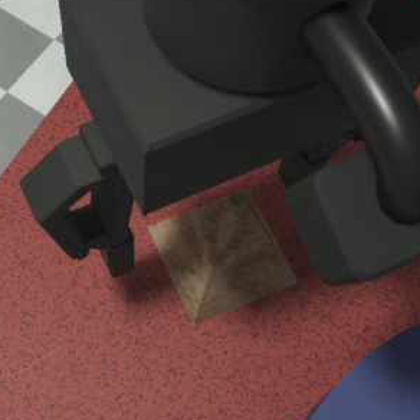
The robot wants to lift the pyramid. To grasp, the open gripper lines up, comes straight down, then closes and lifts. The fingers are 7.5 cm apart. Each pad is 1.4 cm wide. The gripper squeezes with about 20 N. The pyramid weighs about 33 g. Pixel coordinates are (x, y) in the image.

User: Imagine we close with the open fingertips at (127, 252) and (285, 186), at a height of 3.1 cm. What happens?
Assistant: It's held firmly, and lifts cleanly.
